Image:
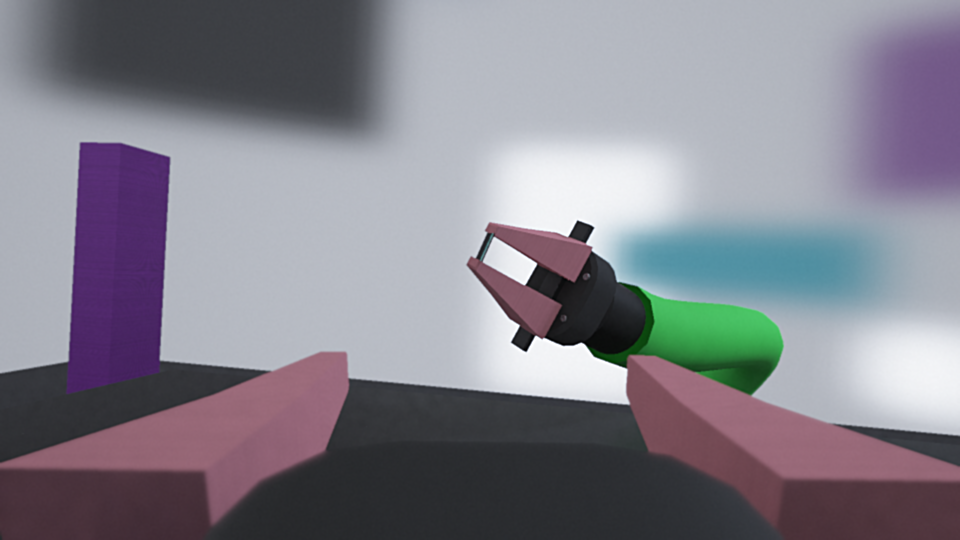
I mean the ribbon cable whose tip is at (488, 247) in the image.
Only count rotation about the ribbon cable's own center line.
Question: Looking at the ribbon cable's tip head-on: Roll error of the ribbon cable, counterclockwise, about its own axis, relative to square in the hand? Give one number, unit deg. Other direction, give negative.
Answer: 4
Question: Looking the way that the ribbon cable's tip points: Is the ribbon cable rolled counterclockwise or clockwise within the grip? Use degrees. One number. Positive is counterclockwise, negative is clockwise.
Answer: -4
